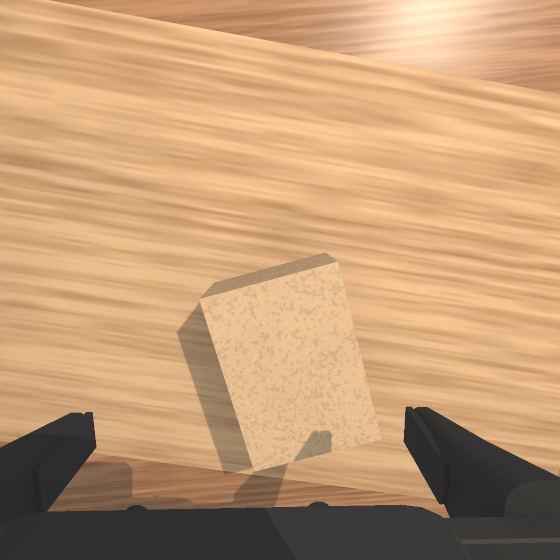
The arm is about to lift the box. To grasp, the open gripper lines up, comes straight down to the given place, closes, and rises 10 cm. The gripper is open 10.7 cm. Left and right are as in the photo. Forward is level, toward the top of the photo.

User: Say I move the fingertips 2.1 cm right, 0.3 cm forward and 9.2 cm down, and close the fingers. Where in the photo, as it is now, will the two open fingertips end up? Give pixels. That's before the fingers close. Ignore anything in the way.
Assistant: [207, 334] and [385, 331]

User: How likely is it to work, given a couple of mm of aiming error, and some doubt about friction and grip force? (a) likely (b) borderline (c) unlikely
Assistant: a

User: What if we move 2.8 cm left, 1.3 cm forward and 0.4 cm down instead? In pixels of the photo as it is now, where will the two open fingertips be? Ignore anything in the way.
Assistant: [18, 390] and [324, 385]

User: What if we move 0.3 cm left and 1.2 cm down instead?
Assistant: [103, 410] and [385, 405]
